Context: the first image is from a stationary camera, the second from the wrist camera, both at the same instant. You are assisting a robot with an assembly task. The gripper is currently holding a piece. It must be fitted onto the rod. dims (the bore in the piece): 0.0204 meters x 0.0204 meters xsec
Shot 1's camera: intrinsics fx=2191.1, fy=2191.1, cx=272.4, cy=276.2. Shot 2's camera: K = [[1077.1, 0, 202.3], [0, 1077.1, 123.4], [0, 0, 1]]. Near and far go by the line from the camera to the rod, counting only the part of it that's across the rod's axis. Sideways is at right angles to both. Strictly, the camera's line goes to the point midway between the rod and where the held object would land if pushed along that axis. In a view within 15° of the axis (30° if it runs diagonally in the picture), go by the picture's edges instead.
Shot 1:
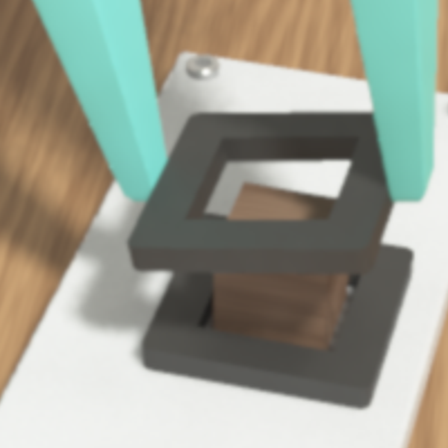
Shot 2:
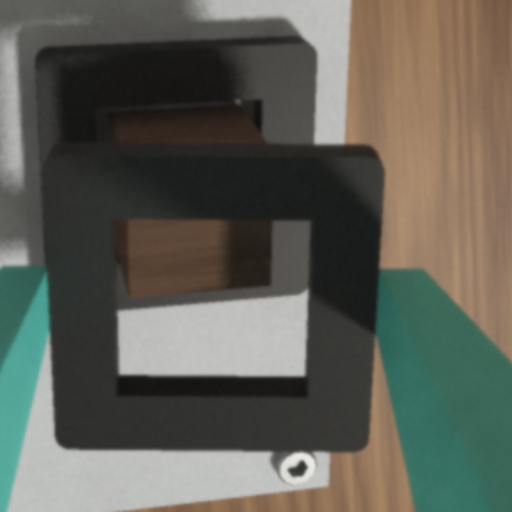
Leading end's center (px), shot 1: (278, 202)
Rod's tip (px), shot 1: (285, 223)
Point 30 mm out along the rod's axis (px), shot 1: (292, 46)
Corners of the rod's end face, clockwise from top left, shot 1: (243, 181), (353, 200), (328, 267), (214, 247)
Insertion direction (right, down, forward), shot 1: [-0.03, 0.78, 0.62]
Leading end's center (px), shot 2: (212, 291)
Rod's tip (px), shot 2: (201, 225)
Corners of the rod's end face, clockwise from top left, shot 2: (126, 161), (274, 151), (271, 286), (129, 298)
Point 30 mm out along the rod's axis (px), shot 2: (266, 364)
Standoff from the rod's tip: 7.0 mm
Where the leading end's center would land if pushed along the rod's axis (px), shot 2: (200, 263)
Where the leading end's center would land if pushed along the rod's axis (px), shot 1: (276, 242)
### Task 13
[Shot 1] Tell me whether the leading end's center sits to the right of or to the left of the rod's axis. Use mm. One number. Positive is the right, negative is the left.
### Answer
-1.1
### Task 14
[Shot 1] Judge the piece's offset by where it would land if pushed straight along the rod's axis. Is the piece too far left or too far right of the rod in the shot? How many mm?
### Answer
Left, 1.1 mm
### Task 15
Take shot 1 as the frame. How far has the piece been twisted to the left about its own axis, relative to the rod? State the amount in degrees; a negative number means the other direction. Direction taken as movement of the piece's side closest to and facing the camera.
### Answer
0
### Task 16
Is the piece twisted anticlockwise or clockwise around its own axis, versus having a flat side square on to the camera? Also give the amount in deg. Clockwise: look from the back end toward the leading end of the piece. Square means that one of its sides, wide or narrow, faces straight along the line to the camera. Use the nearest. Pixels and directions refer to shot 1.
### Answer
20 deg clockwise
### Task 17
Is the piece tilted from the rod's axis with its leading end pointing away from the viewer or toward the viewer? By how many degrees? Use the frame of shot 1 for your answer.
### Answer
2 deg toward
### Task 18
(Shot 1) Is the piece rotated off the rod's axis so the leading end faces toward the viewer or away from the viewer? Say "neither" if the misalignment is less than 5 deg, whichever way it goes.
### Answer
neither
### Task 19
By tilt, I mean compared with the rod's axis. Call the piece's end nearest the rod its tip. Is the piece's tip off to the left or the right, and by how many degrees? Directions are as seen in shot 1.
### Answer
The right, 11°
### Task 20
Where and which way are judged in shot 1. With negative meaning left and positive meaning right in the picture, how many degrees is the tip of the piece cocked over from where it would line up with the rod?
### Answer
11°
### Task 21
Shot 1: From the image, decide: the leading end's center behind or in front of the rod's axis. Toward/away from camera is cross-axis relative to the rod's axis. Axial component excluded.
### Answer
In front
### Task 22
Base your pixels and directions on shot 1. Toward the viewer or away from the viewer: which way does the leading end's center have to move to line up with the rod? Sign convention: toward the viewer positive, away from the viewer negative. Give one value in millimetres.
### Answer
-4.5
